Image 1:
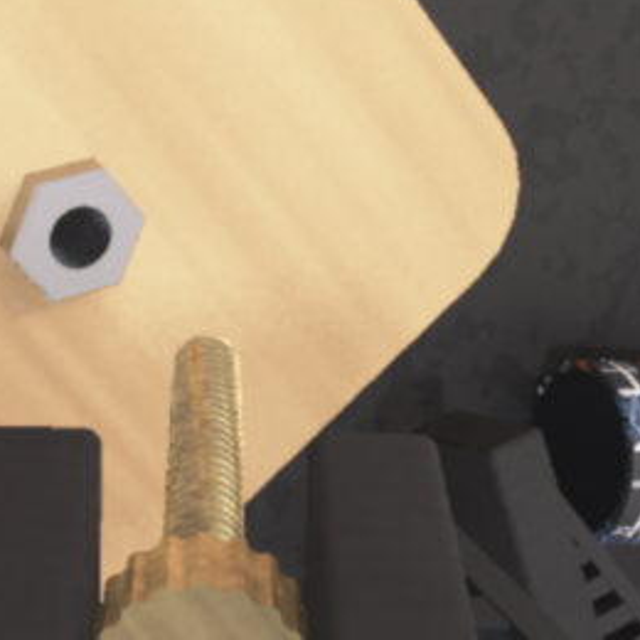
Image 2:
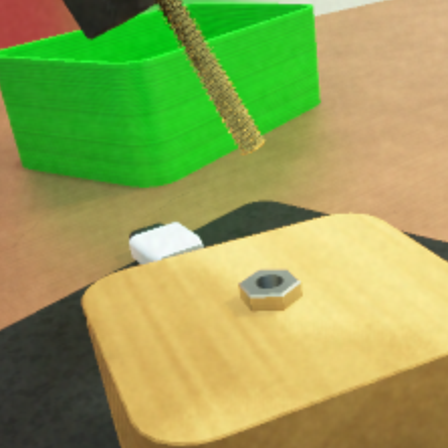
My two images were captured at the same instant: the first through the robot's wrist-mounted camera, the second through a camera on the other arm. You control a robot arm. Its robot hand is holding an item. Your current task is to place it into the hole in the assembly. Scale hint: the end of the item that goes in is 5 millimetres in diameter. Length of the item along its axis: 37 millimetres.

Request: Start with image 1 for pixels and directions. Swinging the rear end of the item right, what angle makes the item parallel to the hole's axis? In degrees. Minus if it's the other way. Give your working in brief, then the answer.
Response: Tip at (207, 363)
30 mm back along its center line: (201, 611)
If it were straight, that would be at (414, 572)
The difference has a component of 198.5 px left
At about 16.36 px/mm, that's 198.5 / 16.36 = 12.1 mm
Its rear end leans asin(12.1 / 30) = 24° that way, so its tip points right
Answer: 24
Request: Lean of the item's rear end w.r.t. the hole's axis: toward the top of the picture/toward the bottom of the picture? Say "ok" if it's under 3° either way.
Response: ok
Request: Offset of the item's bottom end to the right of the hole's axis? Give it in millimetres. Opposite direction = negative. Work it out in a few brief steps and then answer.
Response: Tip at (207, 363), hole at (80, 237)
Gap along the axis ≈ 26.8 mm
Pushed straight in, it lands at (81, 236)
Its miss has a component of 0.5 px right
Scale that way ≈ 11.37 px/mm
Offset = 0.5 / 11.37 = 0.0 mm
Answer: 0.0
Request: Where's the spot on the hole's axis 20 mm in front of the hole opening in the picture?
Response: (170, 328)
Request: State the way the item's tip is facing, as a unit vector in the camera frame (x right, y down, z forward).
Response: [0.00, -0.22, 0.97]
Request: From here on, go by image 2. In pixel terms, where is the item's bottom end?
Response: (253, 147)
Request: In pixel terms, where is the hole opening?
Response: (269, 281)
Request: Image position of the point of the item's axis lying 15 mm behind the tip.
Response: (208, 70)
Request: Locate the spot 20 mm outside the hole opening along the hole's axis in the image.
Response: (257, 184)
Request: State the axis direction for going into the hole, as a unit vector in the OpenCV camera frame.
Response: [0.07, 0.87, 0.49]
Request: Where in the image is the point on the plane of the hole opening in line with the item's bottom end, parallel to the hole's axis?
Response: (269, 281)
